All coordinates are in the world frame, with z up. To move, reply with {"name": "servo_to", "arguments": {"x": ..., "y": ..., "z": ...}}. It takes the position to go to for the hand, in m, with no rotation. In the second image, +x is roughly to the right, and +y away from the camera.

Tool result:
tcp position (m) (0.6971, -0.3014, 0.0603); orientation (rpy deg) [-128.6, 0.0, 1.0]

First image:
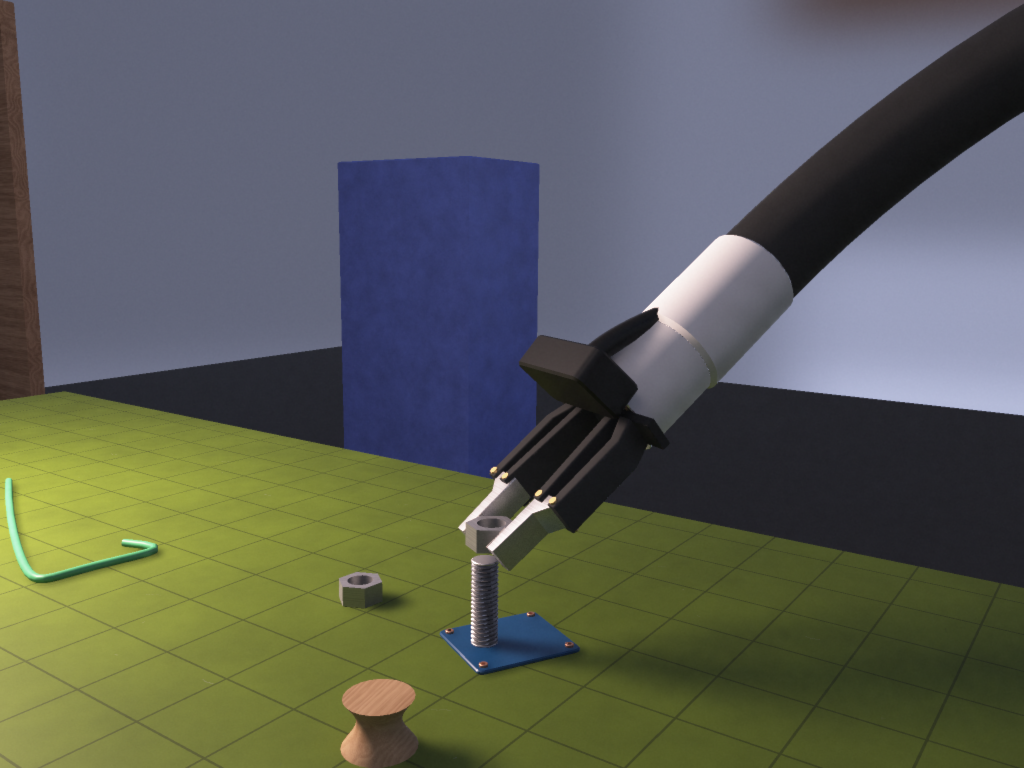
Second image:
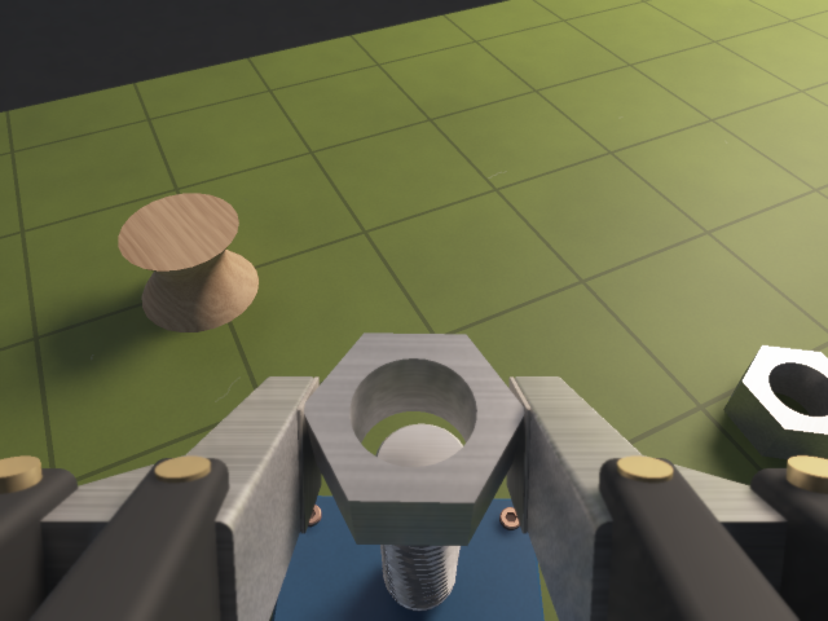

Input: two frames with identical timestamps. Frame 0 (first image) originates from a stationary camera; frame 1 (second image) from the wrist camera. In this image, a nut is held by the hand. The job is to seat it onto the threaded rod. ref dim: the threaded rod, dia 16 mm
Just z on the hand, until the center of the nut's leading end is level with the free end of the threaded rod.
{"name": "servo_to", "arguments": {"x": 0.6971, "y": -0.3014, "z": 0.0524}}
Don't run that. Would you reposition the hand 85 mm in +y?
{"name": "servo_to", "arguments": {"x": 0.6971, "y": -0.2164, "z": 0.0603}}
